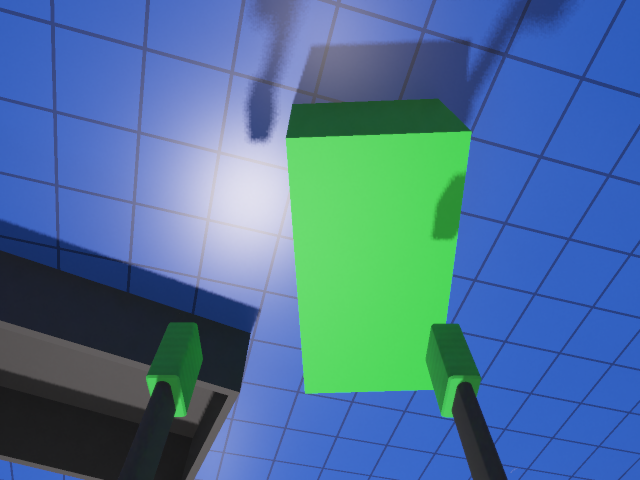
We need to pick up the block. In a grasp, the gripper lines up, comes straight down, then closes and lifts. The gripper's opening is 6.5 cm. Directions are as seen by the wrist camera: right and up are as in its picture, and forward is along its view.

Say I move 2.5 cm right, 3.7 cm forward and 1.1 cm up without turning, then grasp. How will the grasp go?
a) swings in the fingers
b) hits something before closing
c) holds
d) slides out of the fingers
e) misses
e

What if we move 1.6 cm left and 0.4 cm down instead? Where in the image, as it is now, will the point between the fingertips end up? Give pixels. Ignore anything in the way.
[259, 354]

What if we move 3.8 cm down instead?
[314, 475]

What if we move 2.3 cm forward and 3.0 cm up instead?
[315, 237]

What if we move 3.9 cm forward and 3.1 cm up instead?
[315, 235]
